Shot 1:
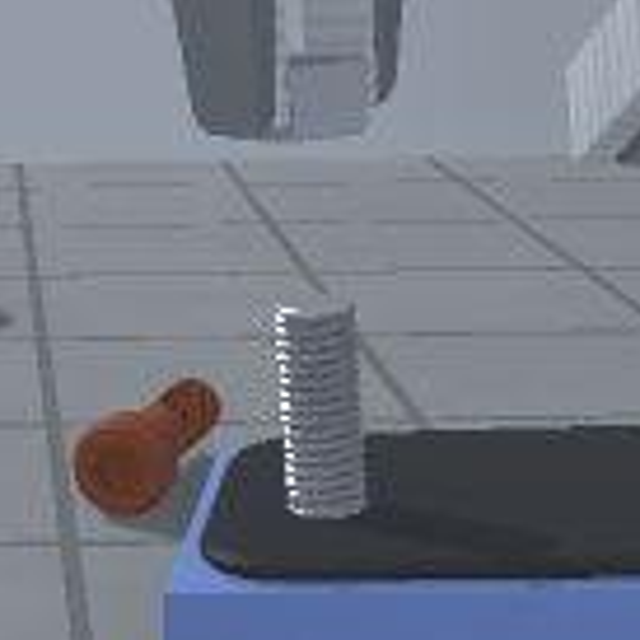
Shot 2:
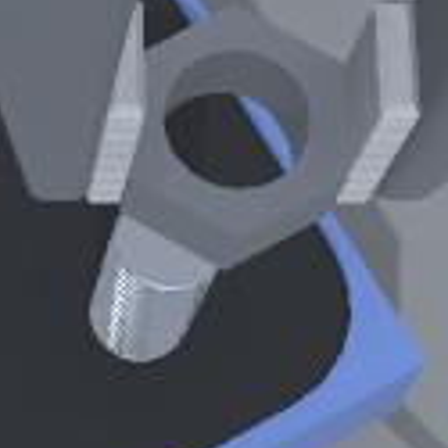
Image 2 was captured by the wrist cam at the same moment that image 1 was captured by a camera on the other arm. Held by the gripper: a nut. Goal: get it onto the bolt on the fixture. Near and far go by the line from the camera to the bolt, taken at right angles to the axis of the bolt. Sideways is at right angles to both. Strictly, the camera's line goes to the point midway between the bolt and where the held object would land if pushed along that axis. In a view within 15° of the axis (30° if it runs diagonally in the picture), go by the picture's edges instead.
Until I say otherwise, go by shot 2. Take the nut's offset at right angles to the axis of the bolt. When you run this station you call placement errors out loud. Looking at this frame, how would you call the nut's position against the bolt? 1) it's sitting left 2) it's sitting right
2
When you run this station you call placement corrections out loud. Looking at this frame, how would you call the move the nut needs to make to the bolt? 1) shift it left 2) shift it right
1
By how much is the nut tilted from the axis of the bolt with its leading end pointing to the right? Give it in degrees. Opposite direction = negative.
1
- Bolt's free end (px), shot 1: (314, 301)
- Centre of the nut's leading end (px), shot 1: (298, 132)
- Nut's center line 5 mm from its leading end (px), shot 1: (296, 79)
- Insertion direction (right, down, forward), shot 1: [0.09, 0.97, 0.20]
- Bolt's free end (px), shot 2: (171, 236)
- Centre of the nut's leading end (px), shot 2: (221, 158)
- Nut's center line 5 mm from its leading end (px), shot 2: (232, 130)
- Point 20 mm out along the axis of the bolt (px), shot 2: (212, 141)
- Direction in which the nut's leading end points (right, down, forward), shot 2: [0.00, 0.26, 0.97]
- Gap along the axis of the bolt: 16.8 mm
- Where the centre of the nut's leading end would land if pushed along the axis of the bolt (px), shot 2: (186, 237)
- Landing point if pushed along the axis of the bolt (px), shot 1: (308, 304)
